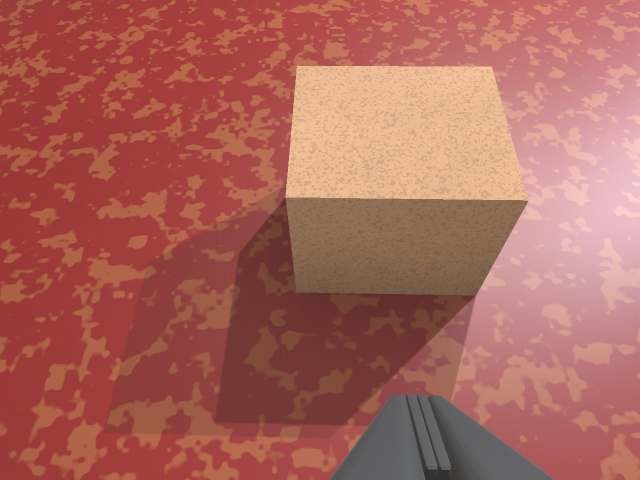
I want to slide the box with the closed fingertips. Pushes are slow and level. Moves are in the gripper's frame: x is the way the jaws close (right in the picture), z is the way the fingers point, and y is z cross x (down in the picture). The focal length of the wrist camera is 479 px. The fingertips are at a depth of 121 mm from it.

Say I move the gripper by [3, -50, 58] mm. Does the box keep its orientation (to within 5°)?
Yes.

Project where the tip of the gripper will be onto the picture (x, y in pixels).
[400, 188]

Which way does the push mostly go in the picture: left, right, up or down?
up

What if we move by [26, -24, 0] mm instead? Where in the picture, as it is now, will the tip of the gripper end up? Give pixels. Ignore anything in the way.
[530, 336]

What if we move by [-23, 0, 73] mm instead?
[325, 307]

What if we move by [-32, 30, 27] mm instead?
[296, 451]

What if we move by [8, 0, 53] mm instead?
[412, 330]
